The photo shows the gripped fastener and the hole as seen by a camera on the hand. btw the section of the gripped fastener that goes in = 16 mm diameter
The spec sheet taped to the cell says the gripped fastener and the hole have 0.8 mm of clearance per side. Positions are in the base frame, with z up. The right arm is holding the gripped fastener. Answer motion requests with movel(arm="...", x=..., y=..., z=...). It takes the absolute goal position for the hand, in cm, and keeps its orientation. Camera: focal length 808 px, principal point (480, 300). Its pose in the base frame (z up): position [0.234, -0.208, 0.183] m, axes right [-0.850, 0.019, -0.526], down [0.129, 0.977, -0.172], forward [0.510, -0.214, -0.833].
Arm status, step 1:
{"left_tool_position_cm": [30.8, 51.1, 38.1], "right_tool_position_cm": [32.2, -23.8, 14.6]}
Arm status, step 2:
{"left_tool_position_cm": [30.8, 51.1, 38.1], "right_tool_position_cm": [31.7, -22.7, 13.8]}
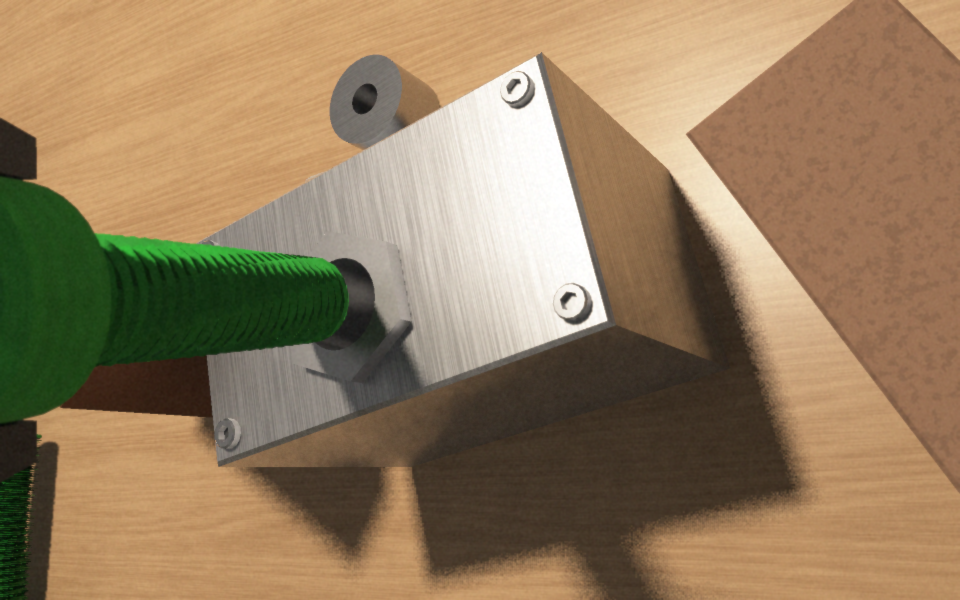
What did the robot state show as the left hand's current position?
[30.8, 51.1, 38.1]
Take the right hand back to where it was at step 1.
movel(arm="right", x=32.2, y=-23.8, z=14.6)
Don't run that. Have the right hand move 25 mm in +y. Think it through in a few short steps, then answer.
Now at [31.7, -22.7, 13.8]
Move by [0.0, 2.5, 0.0]
x: 31.7 + 0.0 = 31.7
y: -22.7 + 2.5 = -20.2
z: 13.8 + 0.0 = 13.8
=> movel(arm="right", x=31.7, y=-20.2, z=13.8)
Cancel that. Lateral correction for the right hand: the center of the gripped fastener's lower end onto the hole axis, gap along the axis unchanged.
movel(arm="right", x=31.7, y=-22.7, z=13.8)
